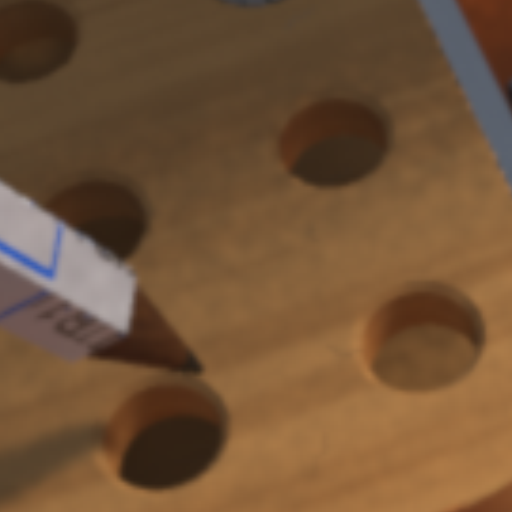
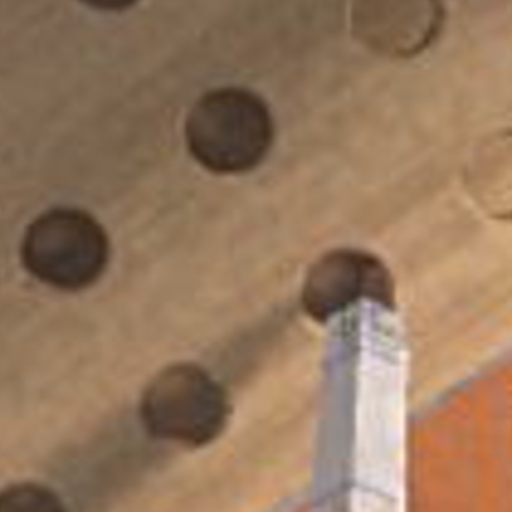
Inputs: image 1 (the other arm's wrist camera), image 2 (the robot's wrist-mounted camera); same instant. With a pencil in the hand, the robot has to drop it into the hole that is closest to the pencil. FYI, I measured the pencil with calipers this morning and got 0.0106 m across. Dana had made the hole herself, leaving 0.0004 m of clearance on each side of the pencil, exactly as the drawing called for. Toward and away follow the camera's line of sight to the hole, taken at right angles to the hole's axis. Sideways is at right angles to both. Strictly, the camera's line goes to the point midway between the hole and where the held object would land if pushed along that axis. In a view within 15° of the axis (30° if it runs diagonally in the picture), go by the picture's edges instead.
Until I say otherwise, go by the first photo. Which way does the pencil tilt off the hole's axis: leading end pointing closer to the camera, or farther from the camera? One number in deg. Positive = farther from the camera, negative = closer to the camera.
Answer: +7
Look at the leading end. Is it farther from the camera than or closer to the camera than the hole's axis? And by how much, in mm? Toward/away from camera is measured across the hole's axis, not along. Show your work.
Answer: Leading end at (198, 369), hole at (160, 432)
Gap along the axis ≈ 3.8 mm
Pushed straight in, it lands at (206, 388)
Its miss has a component of 22.1 px farther from the camera
Scale that way ≈ 8.96 px/mm
Offset = 22.1 / 8.96 = 2.5 mm
=> farther, 2.5 mm
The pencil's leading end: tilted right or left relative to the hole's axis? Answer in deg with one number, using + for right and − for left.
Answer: +17
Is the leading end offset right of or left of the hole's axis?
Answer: right
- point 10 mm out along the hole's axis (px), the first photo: (136, 382)
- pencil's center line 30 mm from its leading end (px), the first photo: (40, 278)
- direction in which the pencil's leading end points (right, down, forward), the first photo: [0.20, 0.26, 0.94]
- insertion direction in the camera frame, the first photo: [0.00, 0.50, 0.87]
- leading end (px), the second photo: (371, 257)
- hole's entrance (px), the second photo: (345, 294)
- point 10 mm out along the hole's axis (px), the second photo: (355, 307)
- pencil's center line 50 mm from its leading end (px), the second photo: (360, 450)
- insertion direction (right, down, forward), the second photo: [-0.16, -0.30, 0.94]
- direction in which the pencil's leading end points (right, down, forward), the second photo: [0.00, -0.56, 0.83]
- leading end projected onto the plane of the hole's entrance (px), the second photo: (367, 252)
